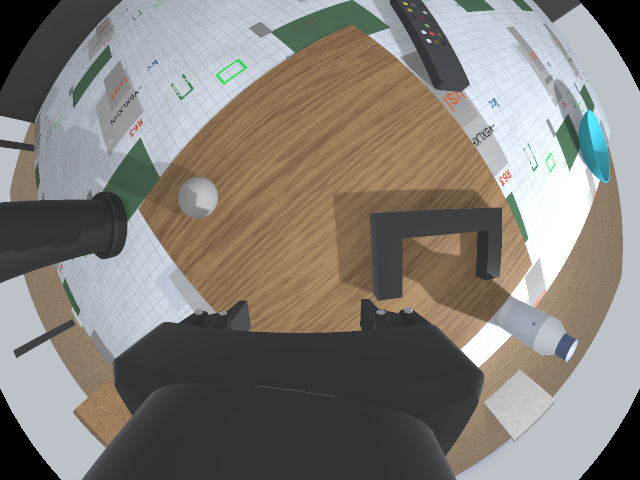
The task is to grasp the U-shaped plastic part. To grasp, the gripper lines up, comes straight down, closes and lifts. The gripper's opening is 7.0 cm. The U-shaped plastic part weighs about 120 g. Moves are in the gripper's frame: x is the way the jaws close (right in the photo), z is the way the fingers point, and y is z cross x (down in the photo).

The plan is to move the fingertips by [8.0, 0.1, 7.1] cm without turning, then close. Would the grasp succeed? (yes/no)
yes
